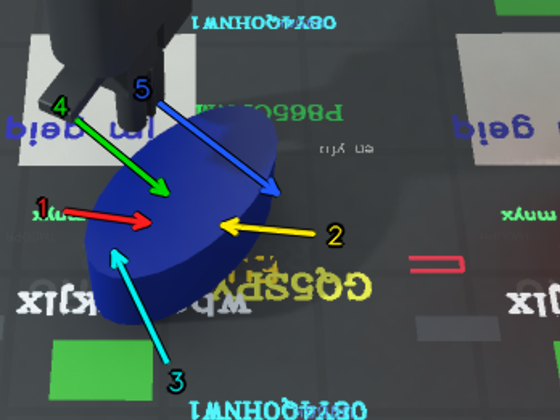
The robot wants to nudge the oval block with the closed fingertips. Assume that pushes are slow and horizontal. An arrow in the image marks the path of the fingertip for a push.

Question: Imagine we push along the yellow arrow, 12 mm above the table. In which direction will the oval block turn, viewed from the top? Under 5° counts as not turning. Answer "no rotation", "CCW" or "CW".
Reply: no rotation

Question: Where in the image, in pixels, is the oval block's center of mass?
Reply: (183, 214)

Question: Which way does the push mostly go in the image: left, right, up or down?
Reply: left

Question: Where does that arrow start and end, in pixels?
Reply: From (313, 233) to (223, 225)
